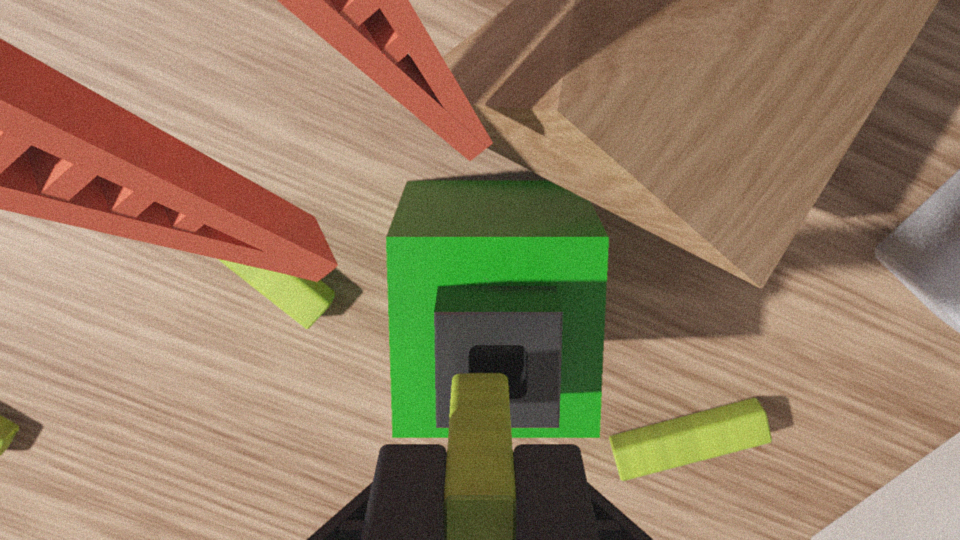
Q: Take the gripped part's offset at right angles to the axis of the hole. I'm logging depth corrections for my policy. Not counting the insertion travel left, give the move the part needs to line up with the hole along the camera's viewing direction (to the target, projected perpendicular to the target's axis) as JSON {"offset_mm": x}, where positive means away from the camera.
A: {"offset_mm": -1.4}
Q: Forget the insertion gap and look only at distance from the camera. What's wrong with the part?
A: Too far from the camera.
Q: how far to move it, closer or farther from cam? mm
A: closer, 1.4 mm
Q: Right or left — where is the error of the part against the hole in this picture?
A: Left
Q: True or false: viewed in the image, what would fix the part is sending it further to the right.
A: True
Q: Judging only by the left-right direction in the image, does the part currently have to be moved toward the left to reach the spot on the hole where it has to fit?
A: No
